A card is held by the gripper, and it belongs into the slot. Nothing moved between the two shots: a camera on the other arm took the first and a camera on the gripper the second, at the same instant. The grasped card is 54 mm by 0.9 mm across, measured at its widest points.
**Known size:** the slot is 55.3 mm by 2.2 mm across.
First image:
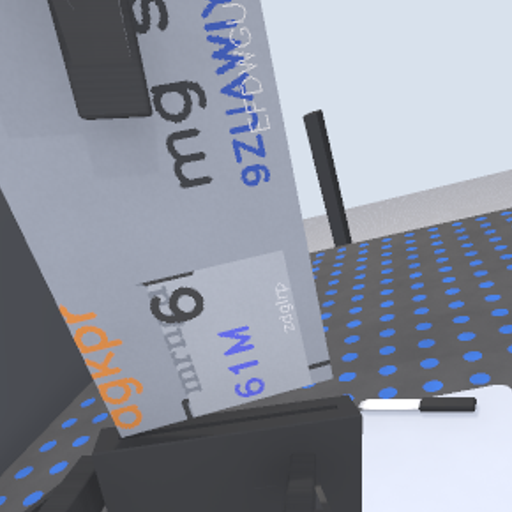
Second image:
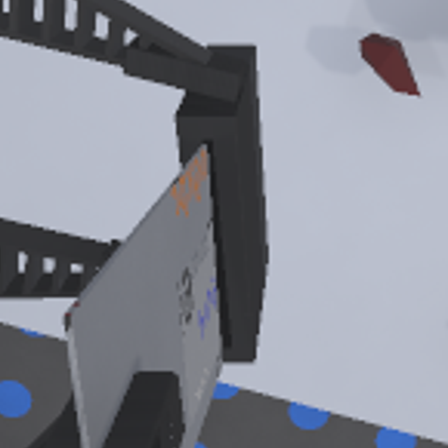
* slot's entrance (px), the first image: (233, 421)
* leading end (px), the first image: (231, 406)
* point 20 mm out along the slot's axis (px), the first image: (224, 348)
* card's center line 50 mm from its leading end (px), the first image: (162, 198)
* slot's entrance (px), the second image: (218, 251)
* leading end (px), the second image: (213, 261)
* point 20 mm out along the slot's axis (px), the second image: (206, 299)
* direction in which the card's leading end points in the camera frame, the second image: [-0.02, -0.37, 0.93]
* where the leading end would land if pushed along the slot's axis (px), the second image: (215, 251)
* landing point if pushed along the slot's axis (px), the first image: (233, 422)

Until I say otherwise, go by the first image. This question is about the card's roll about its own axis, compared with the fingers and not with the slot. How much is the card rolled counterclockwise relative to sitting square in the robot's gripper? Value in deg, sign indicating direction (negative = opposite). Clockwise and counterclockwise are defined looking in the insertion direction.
0.0

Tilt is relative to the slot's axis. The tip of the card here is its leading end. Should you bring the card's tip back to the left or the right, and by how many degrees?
The left, 9.3°

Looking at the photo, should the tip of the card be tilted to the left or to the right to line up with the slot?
To the left.

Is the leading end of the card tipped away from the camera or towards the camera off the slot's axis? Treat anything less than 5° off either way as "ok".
ok

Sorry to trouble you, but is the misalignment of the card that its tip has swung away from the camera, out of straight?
Yes

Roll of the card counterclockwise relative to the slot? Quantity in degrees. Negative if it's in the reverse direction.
0.0
